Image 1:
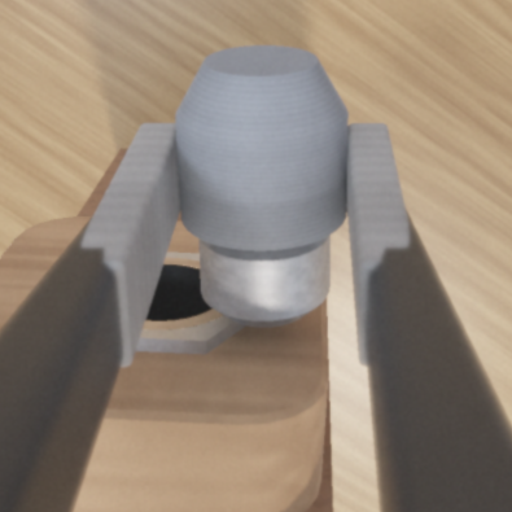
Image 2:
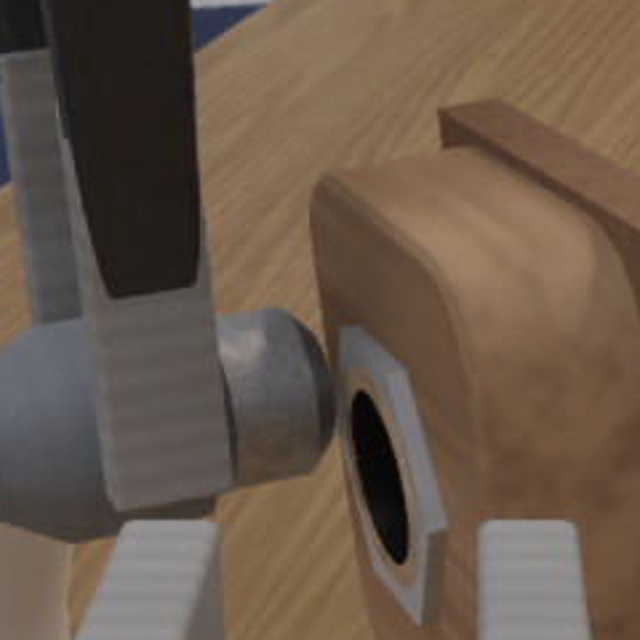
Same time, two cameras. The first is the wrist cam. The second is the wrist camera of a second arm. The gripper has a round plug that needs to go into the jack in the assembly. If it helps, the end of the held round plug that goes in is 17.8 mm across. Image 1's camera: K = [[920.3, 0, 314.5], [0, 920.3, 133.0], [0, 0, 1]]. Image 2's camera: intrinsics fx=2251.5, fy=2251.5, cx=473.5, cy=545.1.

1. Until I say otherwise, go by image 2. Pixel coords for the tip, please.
(315, 386)

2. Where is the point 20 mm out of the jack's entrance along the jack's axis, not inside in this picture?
(185, 523)

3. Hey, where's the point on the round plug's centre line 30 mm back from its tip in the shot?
(32, 439)

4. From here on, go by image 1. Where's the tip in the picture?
(266, 303)

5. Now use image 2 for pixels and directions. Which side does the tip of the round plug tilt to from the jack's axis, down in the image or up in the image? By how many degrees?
down, 2°

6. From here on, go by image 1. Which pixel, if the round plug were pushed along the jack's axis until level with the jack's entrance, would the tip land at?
(265, 313)

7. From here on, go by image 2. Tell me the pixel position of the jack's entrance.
(379, 477)

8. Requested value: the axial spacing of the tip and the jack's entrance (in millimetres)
1.7 mm

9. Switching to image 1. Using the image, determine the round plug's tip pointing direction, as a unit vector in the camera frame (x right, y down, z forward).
[0.00, 0.94, 0.35]

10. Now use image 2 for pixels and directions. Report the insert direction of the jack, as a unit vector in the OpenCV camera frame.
[0.94, -0.23, 0.26]

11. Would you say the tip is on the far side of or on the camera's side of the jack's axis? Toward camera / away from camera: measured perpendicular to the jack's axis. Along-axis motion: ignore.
far side

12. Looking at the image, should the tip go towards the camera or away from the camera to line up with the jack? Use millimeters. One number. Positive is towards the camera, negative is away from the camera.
12.2

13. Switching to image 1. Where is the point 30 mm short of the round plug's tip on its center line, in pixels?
(261, 98)

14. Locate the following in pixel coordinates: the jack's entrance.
(162, 291)

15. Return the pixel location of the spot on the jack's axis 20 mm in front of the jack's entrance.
(164, 160)

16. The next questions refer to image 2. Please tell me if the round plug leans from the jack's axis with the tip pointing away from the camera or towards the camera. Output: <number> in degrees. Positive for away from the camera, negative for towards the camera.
4

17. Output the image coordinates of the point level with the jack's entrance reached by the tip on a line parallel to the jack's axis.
(330, 383)

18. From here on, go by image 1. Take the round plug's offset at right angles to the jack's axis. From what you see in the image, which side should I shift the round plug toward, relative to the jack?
The left

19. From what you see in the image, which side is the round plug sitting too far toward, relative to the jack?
The right

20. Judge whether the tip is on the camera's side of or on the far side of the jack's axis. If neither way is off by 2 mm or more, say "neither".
camera's side

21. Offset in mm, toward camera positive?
6.6 mm

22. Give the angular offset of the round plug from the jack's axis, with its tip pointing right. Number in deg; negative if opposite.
4

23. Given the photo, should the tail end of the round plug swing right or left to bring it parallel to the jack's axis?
right
